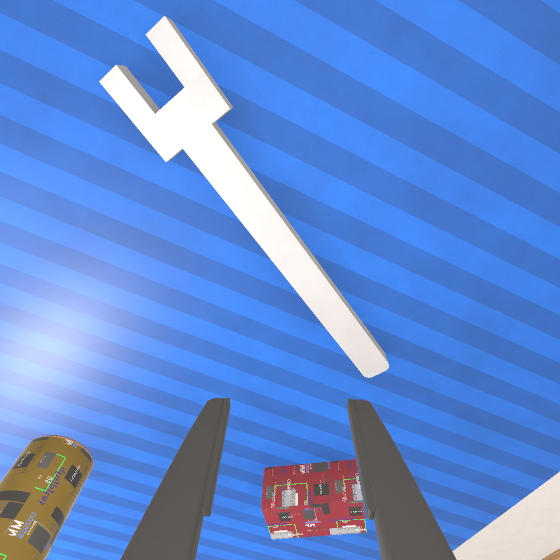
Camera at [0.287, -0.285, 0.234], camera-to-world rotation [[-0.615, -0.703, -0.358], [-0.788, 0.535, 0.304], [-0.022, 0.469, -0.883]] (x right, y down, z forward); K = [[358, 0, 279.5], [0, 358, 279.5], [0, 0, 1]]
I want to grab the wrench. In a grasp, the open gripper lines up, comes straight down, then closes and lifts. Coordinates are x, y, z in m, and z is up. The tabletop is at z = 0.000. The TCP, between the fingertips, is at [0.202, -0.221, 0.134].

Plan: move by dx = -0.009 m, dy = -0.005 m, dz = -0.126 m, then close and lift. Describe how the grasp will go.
It swings in the fingers, since they grip too far from its center of mass.
